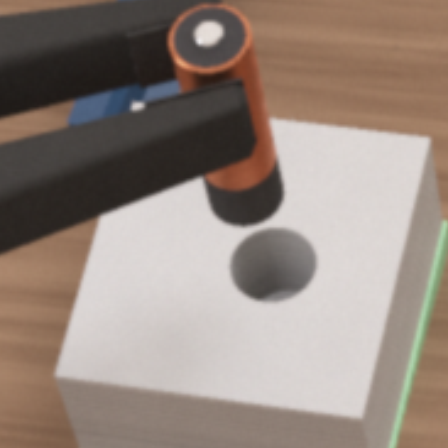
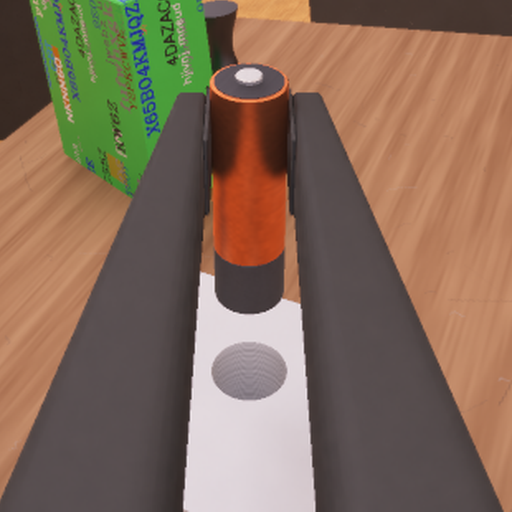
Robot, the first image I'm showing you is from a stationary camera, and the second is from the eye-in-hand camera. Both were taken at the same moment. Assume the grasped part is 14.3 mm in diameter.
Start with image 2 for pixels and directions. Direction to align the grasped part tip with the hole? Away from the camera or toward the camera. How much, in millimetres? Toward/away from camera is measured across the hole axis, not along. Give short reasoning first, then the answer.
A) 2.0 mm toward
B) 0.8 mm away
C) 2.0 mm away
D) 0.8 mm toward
Image 2: tip at [249, 291], hole at [249, 370]
Image 1: tip at [246, 195], hole at [273, 264]
Let g be the gap along the axis, d the offset away from image 2's camera, and s the offset to the right in image 2
s ≈ 0.0 mm
In image 2 it looks 15.5 mm out along the axis: 0.68 g + 0.73 d = 15.5
In image 1 it looks -2.0 mm across the axis (right is positive): 1.0 d + 0.03 s = -2.0
Solving: g = 24.9 mm, d = -2.0 mm
Final answer: C

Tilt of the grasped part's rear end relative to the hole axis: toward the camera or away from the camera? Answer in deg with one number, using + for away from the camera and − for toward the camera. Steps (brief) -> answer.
Tip at [249, 291]
50 mm back along its center line: [249, 80]
If it were straight, that would be at [249, 80]
The difference has a component of 0.0 px toward the camera
At about 2.71 px/mm, that's 0.0 / 2.71 = 0.0 mm
Its rear end leans asin(0.0 / 50) = 0° that way
Final answer: 0

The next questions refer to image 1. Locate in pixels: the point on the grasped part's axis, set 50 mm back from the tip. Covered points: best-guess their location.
[209, 36]

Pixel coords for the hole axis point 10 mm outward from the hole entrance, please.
[266, 236]

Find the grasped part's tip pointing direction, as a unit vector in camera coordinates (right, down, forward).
[0.12, 0.47, 0.88]

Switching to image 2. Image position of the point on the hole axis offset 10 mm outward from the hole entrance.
[249, 337]

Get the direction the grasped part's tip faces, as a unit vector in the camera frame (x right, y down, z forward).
[0.00, 0.88, 0.47]

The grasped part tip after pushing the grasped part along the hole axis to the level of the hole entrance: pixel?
[249, 377]

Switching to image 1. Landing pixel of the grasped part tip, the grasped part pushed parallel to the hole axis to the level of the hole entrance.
[263, 267]

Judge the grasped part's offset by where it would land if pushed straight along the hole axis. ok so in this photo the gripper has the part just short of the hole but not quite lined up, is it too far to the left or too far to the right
too far to the left

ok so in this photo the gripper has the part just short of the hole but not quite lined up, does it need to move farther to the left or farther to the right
farther to the right
